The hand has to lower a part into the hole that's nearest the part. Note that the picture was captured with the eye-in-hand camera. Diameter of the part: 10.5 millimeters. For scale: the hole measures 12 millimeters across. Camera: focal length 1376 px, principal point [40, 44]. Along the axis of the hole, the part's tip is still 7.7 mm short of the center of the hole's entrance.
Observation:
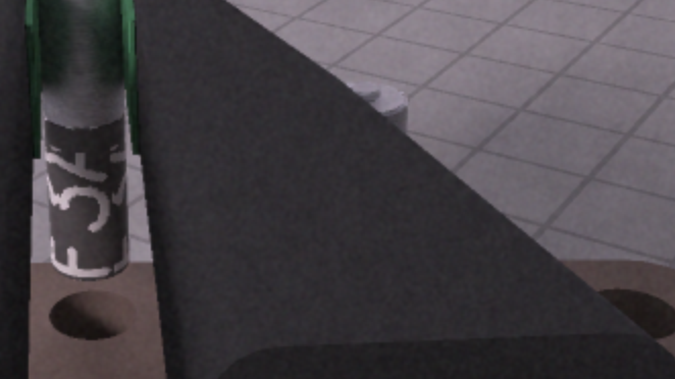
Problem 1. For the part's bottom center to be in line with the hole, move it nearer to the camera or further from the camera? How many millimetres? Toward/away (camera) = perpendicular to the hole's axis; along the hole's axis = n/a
Nearer, 0.7 mm
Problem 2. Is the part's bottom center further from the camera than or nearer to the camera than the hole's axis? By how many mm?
Further, 0.7 mm
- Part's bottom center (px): [90, 262]
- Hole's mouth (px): [93, 314]
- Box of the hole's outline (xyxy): [49, 290, 137, 339]
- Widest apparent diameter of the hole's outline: 88 px
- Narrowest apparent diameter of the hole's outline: 49 px
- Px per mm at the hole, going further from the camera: 4.1
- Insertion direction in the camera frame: [0.06, 0.92, 0.38]
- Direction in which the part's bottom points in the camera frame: [0.05, 0.93, 0.37]
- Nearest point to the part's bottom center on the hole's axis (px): [90, 265]
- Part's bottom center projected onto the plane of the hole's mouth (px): [93, 311]
